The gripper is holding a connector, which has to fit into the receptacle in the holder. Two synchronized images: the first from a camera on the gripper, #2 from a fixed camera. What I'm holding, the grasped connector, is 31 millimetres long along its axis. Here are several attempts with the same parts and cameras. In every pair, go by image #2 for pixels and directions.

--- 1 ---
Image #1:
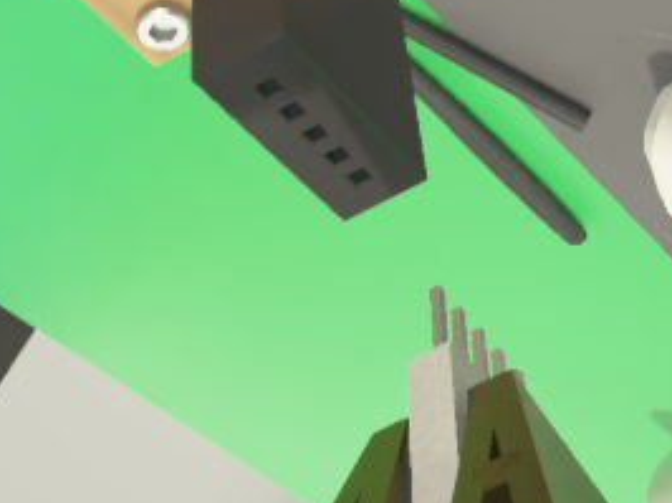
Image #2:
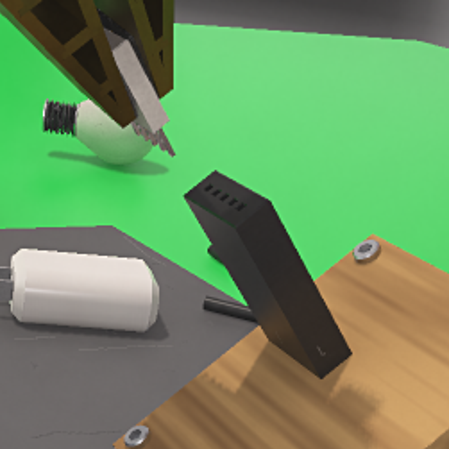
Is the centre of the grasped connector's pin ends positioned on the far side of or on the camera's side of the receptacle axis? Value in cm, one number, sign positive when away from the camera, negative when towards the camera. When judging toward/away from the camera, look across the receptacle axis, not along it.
2.62

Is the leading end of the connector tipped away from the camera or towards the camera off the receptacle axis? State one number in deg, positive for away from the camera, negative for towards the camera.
9

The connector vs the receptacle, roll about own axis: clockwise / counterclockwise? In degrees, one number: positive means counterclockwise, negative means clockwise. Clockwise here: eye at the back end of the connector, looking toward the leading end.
3
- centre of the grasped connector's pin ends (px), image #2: (155, 144)
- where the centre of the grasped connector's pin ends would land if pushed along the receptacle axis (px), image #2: (166, 163)

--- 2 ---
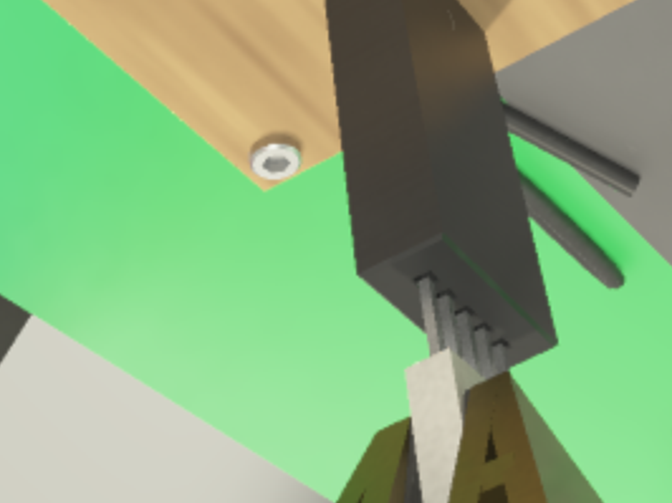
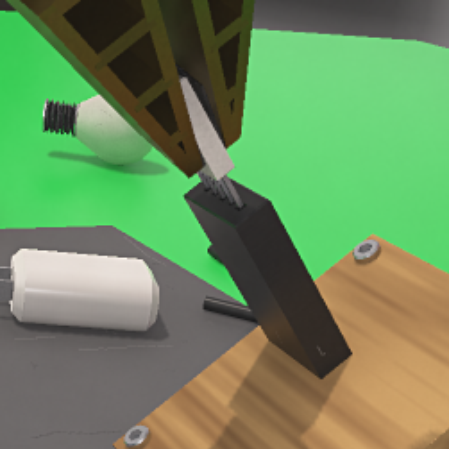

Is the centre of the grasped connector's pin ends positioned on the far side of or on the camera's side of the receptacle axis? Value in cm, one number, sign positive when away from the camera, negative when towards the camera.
0.00

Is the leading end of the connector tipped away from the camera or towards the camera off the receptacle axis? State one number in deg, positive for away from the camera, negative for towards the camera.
0

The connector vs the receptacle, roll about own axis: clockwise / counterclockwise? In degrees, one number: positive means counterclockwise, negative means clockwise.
0
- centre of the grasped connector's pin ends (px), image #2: (224, 196)
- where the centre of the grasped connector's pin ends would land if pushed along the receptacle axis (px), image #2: (224, 196)

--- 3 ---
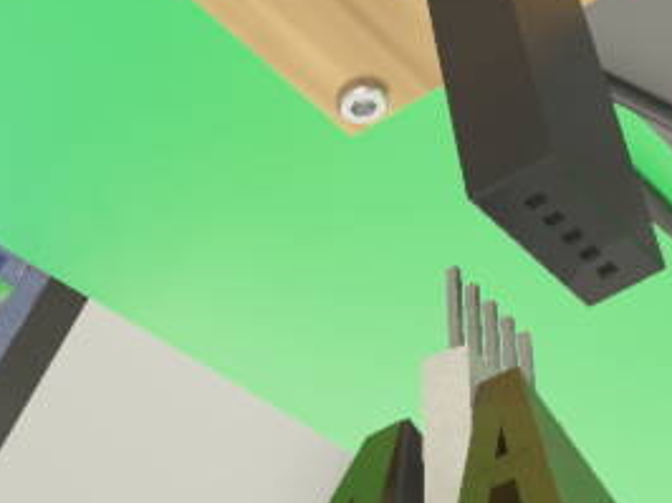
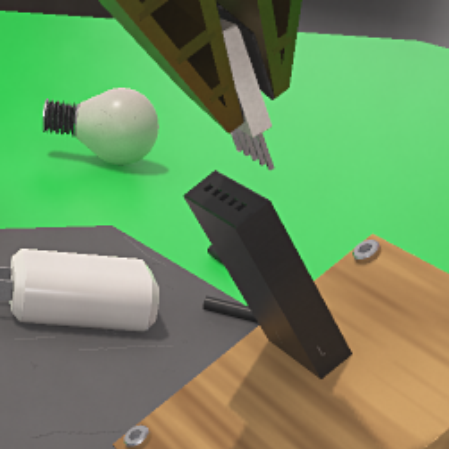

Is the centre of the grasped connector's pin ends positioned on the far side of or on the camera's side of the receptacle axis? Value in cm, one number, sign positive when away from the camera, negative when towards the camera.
0.23

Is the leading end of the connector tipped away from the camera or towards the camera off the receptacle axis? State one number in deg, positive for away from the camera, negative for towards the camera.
-3

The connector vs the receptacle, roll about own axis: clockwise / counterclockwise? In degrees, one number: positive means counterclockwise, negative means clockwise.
-2
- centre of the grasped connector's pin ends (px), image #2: (255, 159)
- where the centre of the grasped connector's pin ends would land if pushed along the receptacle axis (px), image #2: (260, 169)

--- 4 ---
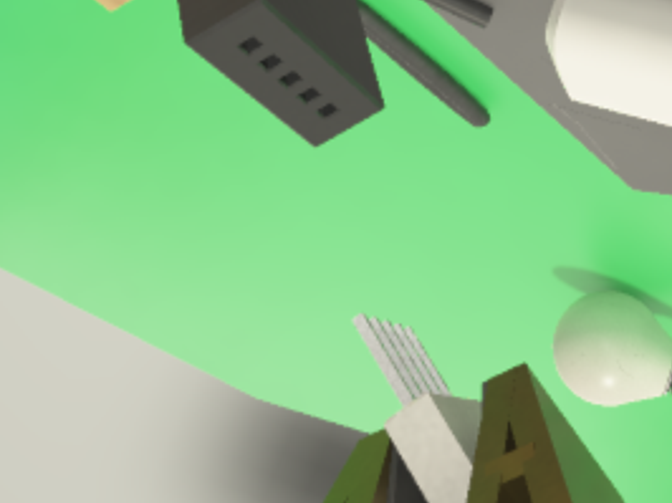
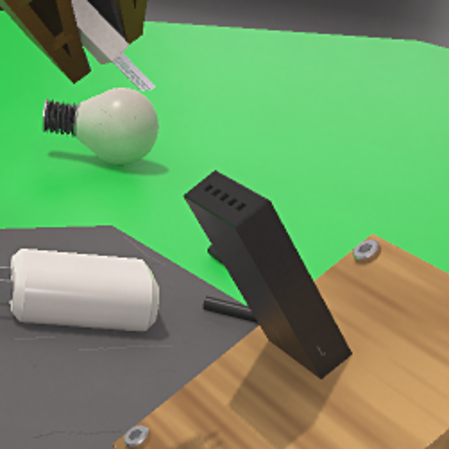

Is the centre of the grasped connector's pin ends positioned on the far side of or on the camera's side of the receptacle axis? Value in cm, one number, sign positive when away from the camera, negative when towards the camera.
0.48

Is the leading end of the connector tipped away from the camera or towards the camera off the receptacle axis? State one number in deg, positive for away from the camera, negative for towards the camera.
-18

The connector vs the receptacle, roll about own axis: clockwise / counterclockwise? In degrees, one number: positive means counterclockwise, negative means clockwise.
-5
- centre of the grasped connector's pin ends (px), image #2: (147, 88)
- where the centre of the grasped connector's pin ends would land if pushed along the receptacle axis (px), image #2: (207, 193)

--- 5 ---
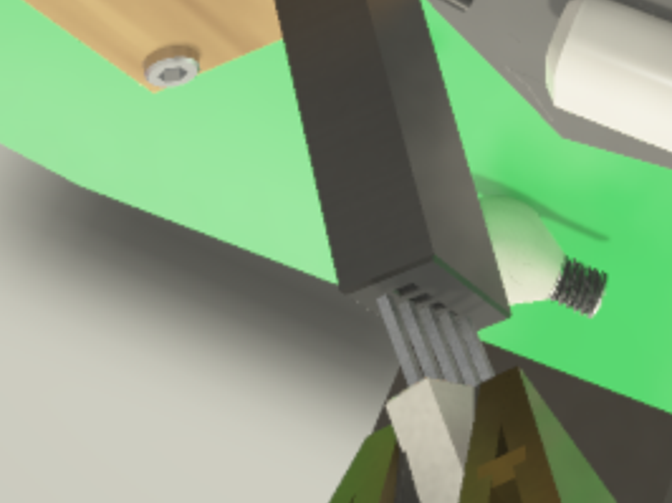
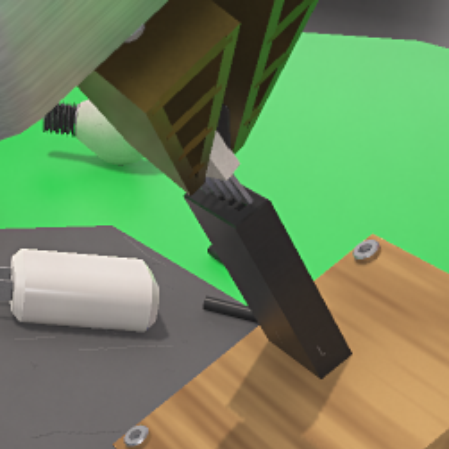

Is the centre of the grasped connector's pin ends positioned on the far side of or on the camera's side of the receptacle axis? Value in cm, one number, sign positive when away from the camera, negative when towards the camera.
-0.22

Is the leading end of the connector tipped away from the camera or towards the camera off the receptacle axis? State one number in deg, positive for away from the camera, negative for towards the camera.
3

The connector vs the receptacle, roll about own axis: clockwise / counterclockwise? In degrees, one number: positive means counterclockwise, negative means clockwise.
12
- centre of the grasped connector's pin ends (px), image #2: (228, 197)
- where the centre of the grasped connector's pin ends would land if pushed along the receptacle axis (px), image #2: (229, 199)

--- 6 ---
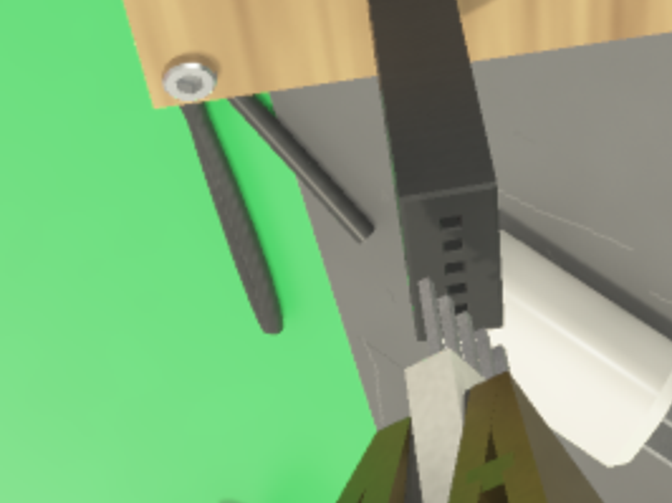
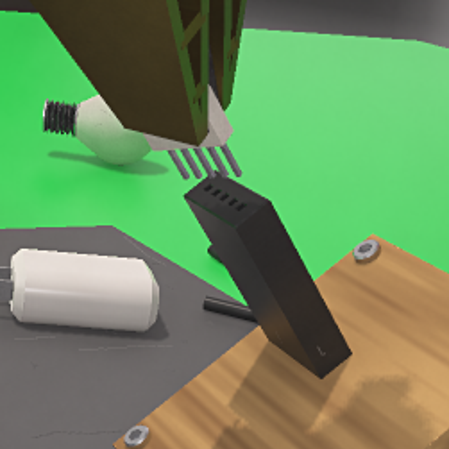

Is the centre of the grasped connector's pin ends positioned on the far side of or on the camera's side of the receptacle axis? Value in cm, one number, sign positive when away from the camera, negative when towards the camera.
0.02

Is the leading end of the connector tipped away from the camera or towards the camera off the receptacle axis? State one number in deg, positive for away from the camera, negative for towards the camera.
0

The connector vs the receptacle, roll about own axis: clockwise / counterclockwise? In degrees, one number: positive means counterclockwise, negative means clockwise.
27
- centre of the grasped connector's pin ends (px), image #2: (212, 176)
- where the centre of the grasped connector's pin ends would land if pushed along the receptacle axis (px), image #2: (223, 196)
